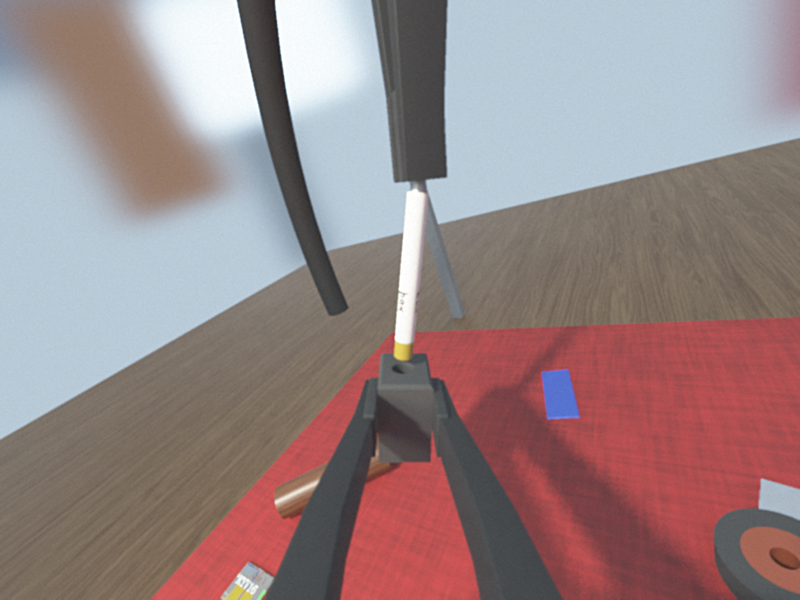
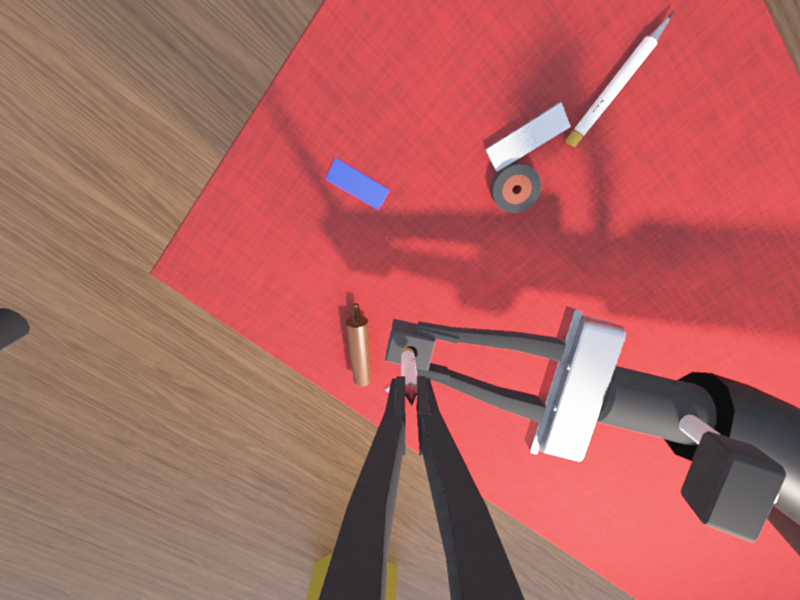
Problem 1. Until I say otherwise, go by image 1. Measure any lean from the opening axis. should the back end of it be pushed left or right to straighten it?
left
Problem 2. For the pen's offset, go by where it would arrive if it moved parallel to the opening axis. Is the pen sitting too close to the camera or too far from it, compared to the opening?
Too far
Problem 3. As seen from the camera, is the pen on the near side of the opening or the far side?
far
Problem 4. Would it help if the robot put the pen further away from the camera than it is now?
No
